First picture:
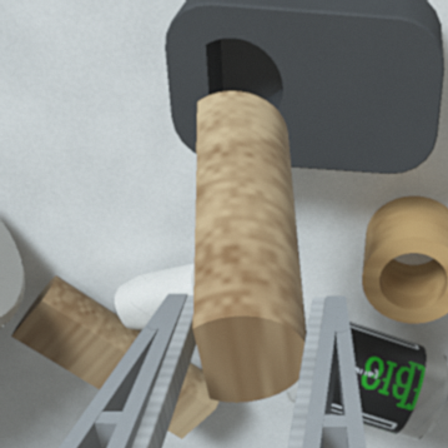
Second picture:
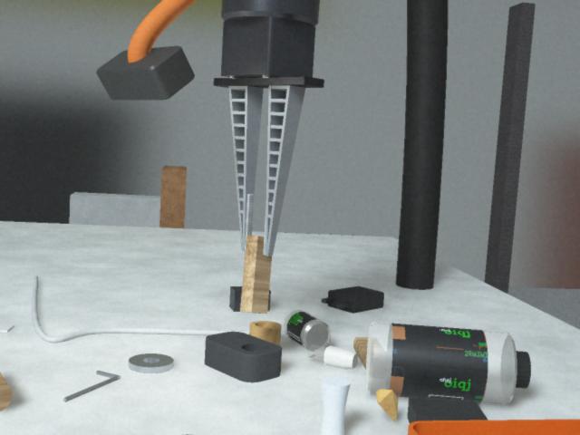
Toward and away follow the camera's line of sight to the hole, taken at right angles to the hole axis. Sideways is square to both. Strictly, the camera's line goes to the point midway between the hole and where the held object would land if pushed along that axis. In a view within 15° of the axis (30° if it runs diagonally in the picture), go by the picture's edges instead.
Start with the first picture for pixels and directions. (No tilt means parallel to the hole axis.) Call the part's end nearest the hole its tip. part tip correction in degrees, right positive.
13
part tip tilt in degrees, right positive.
-13
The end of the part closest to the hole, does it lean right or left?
It leans left.
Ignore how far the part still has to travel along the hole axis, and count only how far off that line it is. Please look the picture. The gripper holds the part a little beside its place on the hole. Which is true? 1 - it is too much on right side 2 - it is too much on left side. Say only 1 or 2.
1
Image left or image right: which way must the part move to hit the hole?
Image left
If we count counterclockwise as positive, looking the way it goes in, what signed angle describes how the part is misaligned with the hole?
4°
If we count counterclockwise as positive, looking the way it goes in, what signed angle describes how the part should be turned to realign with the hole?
-4°
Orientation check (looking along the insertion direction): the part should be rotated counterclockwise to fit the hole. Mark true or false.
False
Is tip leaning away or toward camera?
toward
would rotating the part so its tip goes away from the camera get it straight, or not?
yes
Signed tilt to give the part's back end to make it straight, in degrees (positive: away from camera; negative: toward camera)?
-6°
